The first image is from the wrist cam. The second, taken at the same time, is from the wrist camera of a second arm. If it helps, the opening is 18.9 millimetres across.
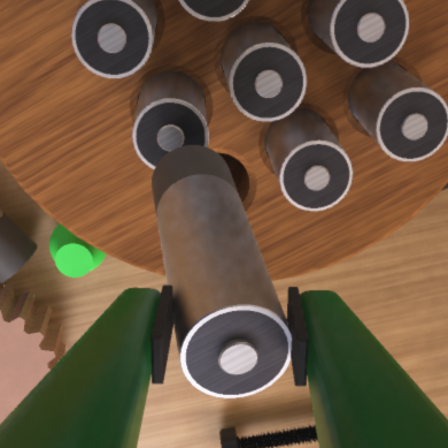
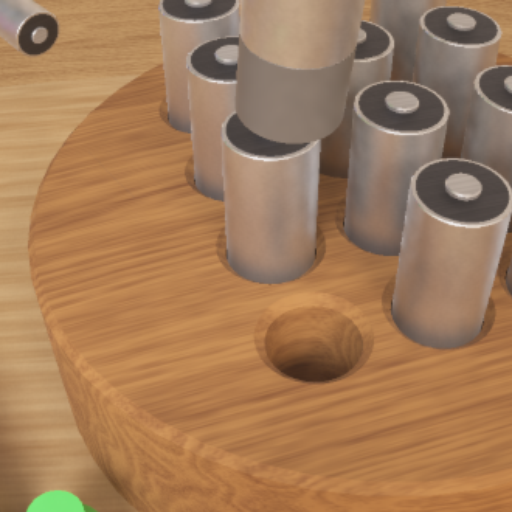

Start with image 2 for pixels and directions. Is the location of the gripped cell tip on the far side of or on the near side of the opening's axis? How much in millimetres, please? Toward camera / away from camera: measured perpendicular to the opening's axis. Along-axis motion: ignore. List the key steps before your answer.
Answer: Image 2: leading end at (289, 107), opening at (314, 336)
Image 1: leading end at (191, 181), opening at (217, 186)
Let g be the gap along the axis, d the offset away from image 2's camera, and s the offset to the right in image 2
s ≈ -5.7 mm
In image 2 it looks 38.5 mm out along the axis: 0.64 g + 0.76 d + 0.02 s = 38.5
In image 1 it looks -1.9 mm out along the axis: 0.33 g - 0.94 d = -1.9
Solving: g = 40.9 mm, d = 16.4 mm
Final answer: 16.4 mm to the far side
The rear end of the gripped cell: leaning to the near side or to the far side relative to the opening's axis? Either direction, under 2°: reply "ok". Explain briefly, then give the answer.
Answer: Leading end at (289, 107)
20 mm back along its center line: (301, 14)
If it were straight, that would be at (291, 5)
The difference has a component of 7.1 px to the near side
At about 3.06 px/mm, that's 7.1 / 3.06 = 2.3 mm
Its rear end leans asin(2.3 / 20) = 7° that way, so its leading end points to the far side
Final answer: near side
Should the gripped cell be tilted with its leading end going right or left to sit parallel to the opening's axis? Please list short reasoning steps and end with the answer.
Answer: Leading end at (289, 107)
20 mm back along its center line: (301, 14)
If it were straight, that would be at (291, 5)
The difference has a component of 10.4 px right
At about 6.56 px/mm, that's 10.4 / 6.56 = 1.6 mm
Its rear end leans asin(1.6 / 20) = 5° that way, so its leading end points left
Final answer: right
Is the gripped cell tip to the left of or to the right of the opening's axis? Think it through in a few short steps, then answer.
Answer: Leading end at (289, 107), opening at (314, 336)
Gap along the axis ≈ 40.6 mm
Pushed straight in, it lands at (286, 273)
Its miss has a component of 29.4 px left
Scale that way ≈ 5.15 px/mm
Offset = 29.4 / 5.15 = 5.7 mm
Final answer: left
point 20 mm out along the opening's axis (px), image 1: (220, 211)
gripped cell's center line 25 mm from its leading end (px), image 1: (205, 233)
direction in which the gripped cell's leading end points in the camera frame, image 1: [-0.15, -0.50, 0.85]
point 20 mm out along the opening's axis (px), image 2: (318, 261)
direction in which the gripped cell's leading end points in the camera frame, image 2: [-0.10, 0.44, 0.89]
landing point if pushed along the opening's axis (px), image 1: (188, 134)
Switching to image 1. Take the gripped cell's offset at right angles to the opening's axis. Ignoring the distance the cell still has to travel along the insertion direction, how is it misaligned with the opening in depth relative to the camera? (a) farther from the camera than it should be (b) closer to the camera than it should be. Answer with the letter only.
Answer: b
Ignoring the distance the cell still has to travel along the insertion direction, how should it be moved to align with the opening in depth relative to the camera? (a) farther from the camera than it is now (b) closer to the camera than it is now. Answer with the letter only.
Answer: a
